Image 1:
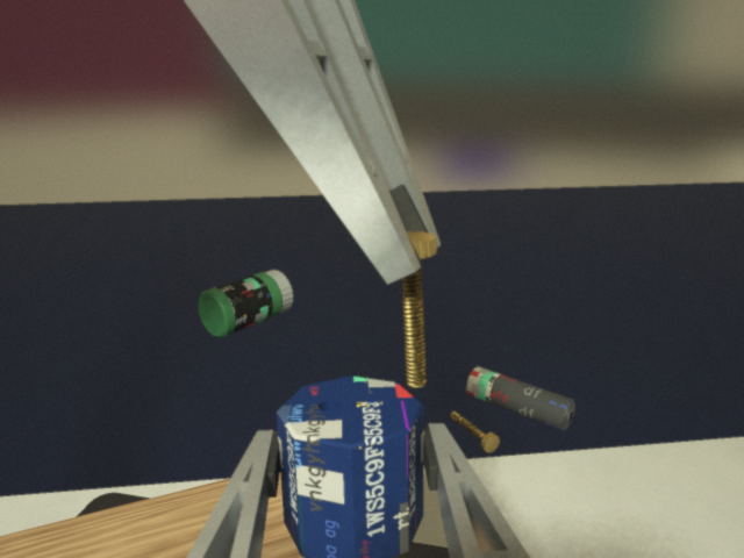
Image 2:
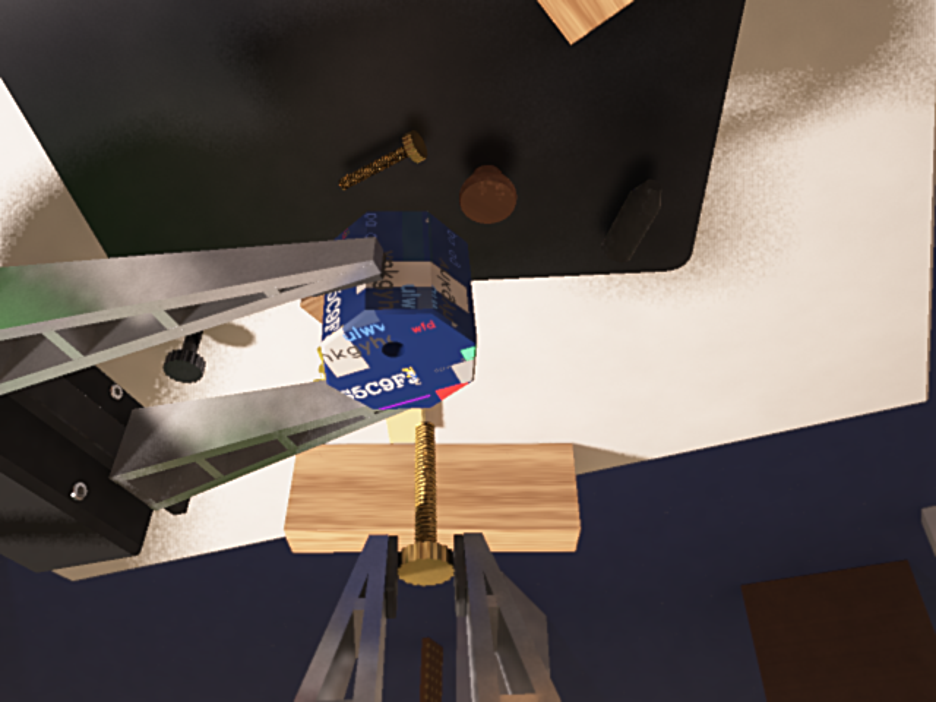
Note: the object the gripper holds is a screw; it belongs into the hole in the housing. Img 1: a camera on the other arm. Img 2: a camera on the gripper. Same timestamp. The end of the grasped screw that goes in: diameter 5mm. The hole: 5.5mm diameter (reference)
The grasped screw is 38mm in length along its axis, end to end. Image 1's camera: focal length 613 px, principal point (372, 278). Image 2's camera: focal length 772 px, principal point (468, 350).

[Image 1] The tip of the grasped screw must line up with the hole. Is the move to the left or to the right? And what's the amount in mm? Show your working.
Leading end at (416, 383), hole at (328, 405)
Gap along the axis ≈ 6.2 mm
Pushed straight in, it lands at (416, 405)
Its miss has a component of 87.5 px to the right
Scale that way ≈ 3.9 px/mm
Offset = 87.5 / 3.9 = 22.4 mm
Answer: 22.4 mm left
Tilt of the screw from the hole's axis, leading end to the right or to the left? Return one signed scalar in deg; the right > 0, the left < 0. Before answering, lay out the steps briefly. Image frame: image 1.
Leading end at (416, 383)
30 mm back along its center line: (411, 270)
If it were straight, that would be at (416, 269)
The difference has a component of 5.2 px to the left
At about 4.18 px/mm, that's 5.2 / 4.18 = 1.2 mm
Its back end leans asin(1.2 / 30) = 2° that way, so its leading end points to the right
Answer: 2
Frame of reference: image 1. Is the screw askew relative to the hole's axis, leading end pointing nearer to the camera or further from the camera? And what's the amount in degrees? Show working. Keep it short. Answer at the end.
If it were straight, the screw would be seen about 64° from end-on
It's seen about 63° from end-on
Its back end leans 64 - 63 = 1° nearer to the camera, so its leading end points further from the camera
Answer: 1 degree further
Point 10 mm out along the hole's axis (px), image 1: (327, 370)
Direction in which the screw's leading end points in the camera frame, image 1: [0.06, 0.95, 0.29]
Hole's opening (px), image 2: (393, 349)
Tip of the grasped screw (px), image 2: (425, 426)
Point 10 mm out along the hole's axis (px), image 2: (394, 384)
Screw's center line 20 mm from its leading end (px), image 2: (425, 497)
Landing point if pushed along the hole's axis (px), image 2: (424, 406)
